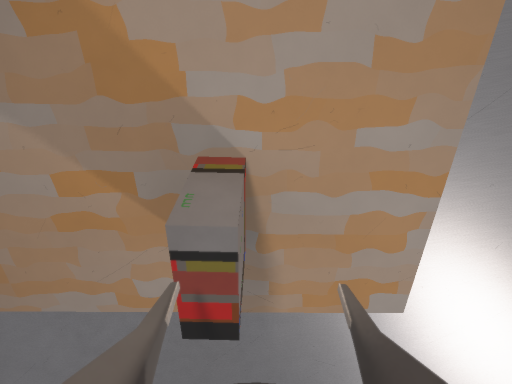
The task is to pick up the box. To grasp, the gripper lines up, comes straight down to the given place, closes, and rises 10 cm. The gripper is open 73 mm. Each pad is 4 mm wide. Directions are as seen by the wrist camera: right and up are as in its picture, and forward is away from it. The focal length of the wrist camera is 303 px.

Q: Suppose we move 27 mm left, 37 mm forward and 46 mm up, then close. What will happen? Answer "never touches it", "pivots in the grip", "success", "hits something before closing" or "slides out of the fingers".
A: success

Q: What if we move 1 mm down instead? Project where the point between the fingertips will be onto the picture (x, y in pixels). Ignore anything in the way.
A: (258, 288)

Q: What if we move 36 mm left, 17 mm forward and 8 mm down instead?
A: (189, 291)
